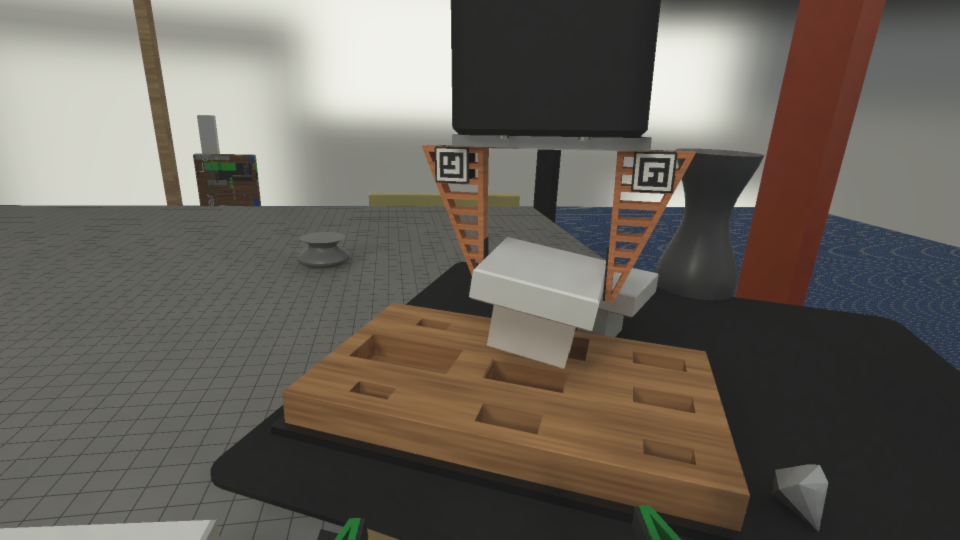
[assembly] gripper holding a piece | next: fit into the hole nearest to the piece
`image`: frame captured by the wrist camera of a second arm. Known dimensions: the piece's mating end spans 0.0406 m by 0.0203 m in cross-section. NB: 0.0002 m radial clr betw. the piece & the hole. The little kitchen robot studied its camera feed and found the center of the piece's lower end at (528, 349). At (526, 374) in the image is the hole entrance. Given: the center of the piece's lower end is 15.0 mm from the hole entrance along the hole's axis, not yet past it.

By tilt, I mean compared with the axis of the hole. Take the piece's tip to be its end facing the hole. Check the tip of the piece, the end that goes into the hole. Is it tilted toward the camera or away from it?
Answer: Away from it
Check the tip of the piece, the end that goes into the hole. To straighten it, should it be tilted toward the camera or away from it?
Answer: Toward the camera
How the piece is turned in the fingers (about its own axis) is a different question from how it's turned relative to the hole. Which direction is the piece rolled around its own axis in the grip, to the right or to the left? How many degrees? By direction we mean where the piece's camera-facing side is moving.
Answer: 0.2 degrees left
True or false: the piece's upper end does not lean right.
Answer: false
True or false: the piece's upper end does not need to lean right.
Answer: true
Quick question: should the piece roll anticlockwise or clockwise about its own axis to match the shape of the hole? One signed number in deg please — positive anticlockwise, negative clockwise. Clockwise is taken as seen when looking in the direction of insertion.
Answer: +1.5
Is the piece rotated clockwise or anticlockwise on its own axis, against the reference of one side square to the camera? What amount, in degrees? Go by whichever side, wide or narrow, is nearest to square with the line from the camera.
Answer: 6.8 degrees clockwise
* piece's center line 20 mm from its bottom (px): (536, 315)
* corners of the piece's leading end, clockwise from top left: (498, 331), (567, 351), (561, 368), (489, 346)
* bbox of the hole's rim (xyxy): [484, 358, 567, 392]
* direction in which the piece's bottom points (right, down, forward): [-0.14, 0.92, 0.37]
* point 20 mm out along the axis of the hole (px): (529, 340)
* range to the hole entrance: 26.8 cm
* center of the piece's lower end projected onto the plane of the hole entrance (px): (526, 374)
